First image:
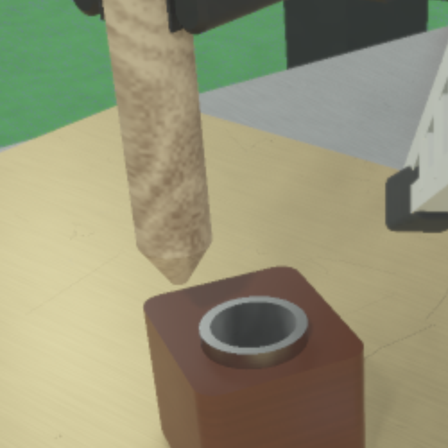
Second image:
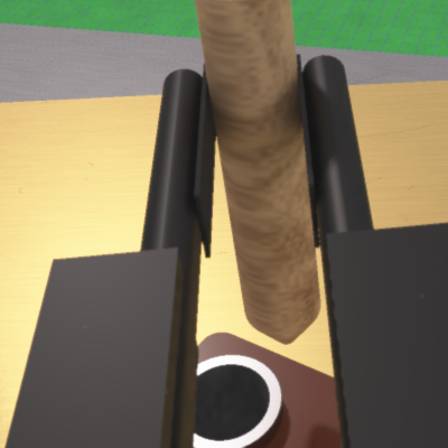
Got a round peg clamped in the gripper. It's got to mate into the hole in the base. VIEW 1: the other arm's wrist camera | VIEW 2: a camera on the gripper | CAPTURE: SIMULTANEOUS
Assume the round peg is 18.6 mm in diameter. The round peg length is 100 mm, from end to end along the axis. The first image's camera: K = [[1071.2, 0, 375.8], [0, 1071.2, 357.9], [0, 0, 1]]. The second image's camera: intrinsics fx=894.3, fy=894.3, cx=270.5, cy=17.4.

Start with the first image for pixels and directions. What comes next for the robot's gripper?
Shift the round peg 17.5 mm right and 5.2 mm closer to the camera. Then push it straight in.
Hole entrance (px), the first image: (253, 324)
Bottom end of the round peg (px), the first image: (179, 281)
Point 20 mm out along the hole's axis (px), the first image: (247, 255)
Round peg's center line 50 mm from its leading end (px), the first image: (156, 87)
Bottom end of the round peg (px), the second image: (286, 337)
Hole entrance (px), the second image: (225, 400)
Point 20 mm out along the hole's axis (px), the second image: (214, 343)
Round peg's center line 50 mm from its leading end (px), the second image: (266, 180)
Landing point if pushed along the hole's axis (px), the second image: (291, 370)
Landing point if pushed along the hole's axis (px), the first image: (184, 320)
